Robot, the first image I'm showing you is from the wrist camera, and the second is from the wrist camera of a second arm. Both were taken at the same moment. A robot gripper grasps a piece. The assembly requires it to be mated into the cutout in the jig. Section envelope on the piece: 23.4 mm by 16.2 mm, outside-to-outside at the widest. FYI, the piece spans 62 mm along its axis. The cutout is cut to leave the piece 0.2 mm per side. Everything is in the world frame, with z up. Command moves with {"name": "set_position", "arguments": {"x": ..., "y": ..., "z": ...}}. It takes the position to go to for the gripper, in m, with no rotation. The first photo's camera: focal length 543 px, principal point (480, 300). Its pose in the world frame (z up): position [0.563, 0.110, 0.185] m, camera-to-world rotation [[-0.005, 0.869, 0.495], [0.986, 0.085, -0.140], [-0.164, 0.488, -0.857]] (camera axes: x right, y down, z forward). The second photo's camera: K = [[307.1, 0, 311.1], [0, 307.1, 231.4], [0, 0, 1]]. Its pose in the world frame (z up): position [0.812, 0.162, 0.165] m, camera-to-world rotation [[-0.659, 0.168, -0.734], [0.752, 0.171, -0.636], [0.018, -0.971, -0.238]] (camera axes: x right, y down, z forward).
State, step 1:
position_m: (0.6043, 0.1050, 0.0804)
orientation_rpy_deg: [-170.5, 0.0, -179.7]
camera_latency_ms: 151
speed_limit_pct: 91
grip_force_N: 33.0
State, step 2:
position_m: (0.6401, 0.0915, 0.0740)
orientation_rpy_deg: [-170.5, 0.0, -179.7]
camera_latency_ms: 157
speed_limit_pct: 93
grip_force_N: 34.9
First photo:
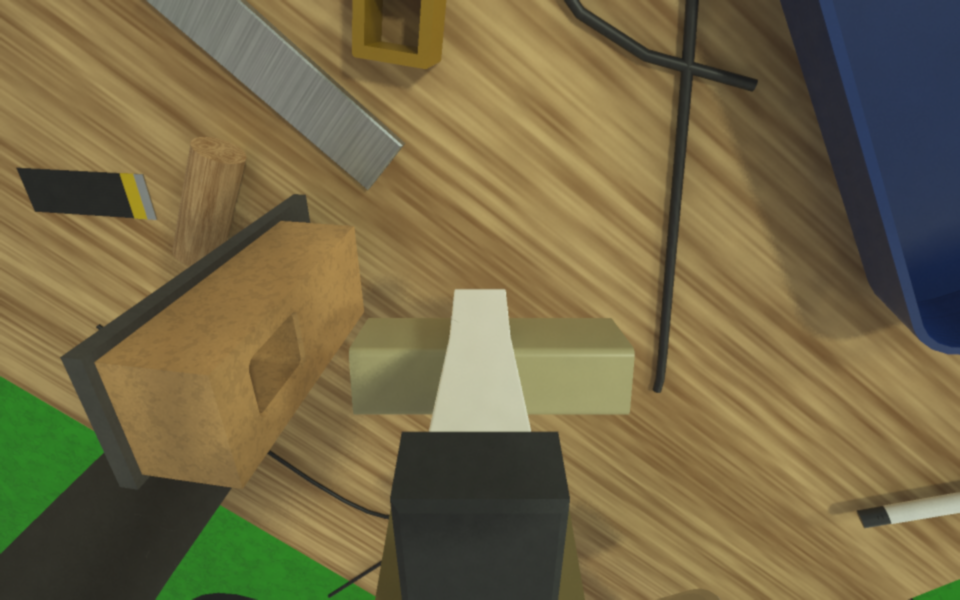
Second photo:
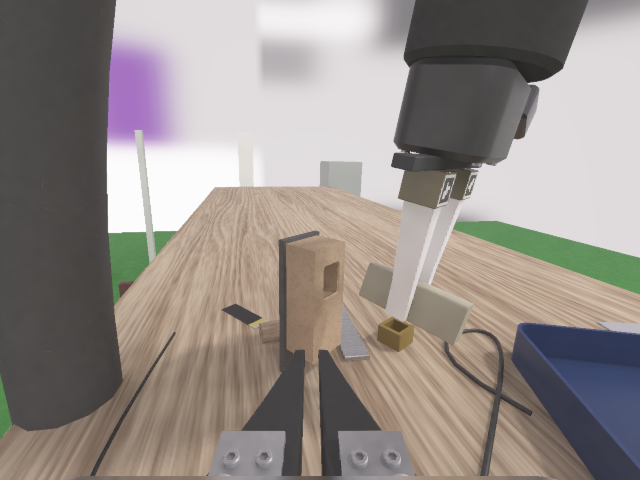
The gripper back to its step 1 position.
{"name": "set_position", "arguments": {"x": 0.6043, "y": 0.1050, "z": 0.0804}}
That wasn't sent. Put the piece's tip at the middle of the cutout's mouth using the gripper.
{"name": "set_position", "arguments": {"x": 0.6479, "y": 0.0657, "z": 0.0674}}
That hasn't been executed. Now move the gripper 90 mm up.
{"name": "set_position", "arguments": {"x": 0.6401, "y": 0.0915, "z": 0.1640}}
